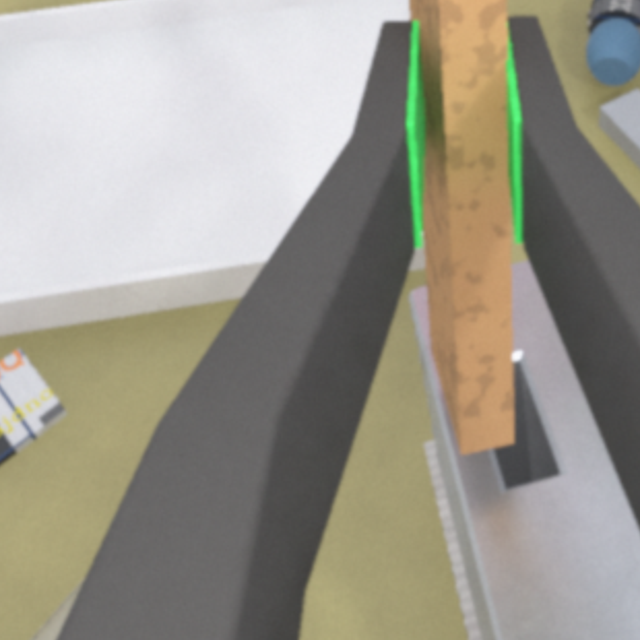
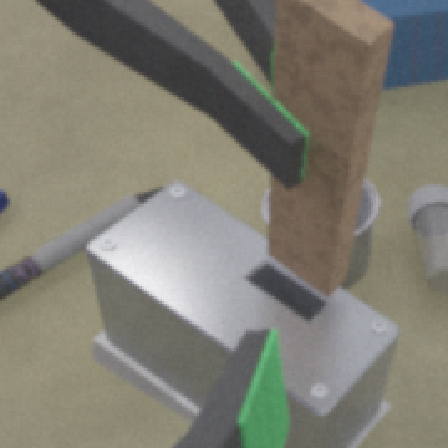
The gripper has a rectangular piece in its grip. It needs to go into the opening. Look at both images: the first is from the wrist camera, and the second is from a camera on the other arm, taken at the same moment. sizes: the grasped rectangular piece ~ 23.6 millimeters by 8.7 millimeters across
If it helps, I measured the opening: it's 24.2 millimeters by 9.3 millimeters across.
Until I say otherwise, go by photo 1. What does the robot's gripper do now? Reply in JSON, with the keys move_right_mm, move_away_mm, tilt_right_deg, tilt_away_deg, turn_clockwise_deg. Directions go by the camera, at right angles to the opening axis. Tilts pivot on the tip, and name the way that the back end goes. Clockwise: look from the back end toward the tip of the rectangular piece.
{"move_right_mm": 6.7, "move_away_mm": -0.7, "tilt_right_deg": -4, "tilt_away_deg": -5, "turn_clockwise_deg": 0}

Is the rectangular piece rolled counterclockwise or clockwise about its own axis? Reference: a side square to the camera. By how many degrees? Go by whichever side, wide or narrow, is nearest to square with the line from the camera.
Counterclockwise, 12 deg

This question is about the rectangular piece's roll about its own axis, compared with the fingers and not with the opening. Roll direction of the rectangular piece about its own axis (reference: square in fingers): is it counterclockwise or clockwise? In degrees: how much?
Counterclockwise, 12 deg

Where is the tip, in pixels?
(470, 393)

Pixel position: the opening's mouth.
(512, 416)

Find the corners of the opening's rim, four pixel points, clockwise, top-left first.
(469, 368), (519, 355), (560, 469), (505, 485)

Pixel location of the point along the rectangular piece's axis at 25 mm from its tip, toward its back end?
(465, 276)

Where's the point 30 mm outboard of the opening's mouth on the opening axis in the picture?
(498, 290)

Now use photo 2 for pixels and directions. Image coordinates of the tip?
(306, 267)

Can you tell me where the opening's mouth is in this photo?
(287, 289)

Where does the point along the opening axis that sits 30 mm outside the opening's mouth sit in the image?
(292, 226)

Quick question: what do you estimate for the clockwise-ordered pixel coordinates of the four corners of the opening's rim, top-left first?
(247, 278), (267, 260), (328, 301), (309, 320)

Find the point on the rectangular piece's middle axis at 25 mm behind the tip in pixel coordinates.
(311, 220)

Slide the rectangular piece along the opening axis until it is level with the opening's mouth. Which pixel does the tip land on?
(305, 279)

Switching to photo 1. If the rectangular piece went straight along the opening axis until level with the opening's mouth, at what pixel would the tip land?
(473, 418)

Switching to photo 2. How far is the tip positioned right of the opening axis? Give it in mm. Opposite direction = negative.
5.1

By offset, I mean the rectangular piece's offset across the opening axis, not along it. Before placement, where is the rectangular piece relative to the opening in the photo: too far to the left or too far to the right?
It's too far to the right.
